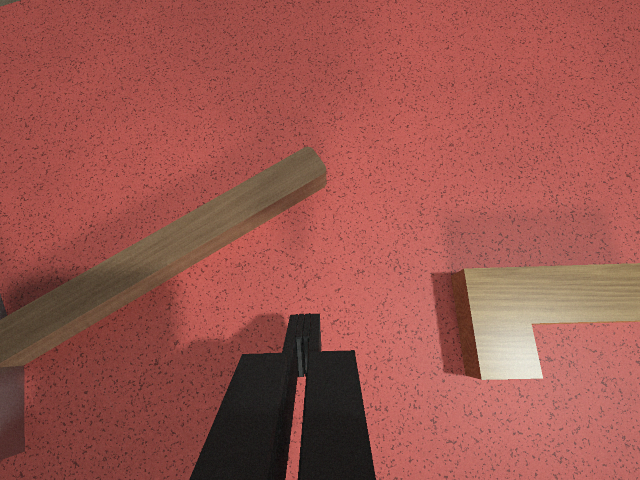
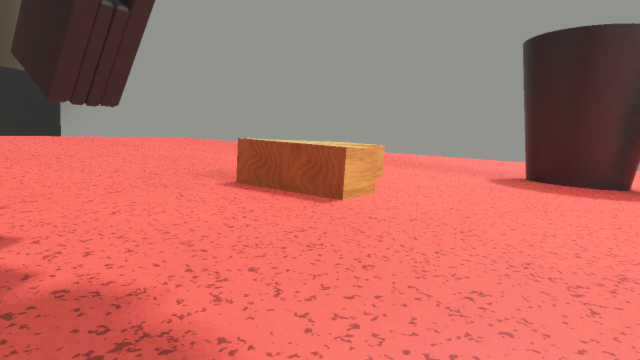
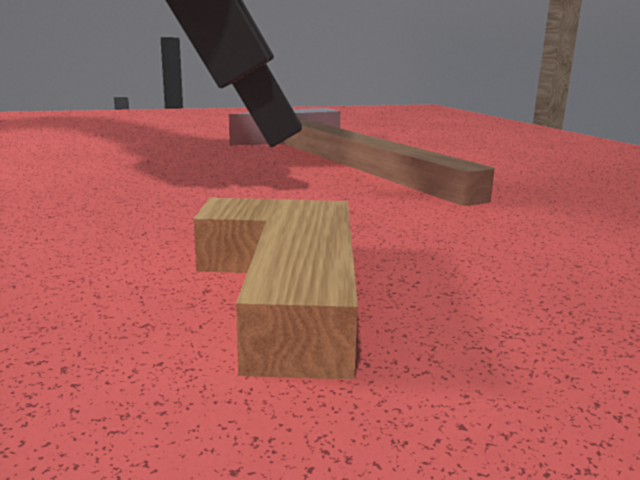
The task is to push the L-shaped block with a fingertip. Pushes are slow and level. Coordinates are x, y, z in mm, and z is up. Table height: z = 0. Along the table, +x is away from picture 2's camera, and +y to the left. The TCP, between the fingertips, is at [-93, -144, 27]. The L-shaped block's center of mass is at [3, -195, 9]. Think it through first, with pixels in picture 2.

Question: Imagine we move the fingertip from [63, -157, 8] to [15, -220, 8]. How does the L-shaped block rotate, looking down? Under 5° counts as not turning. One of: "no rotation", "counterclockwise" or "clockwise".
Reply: Center of mass: [324, 162]
Path: [260, 152] to [376, 166]
Looking along the push, its line passes 25 mm left of the center of mass.
Pushing on the left turns it clockwise.
Answer: clockwise
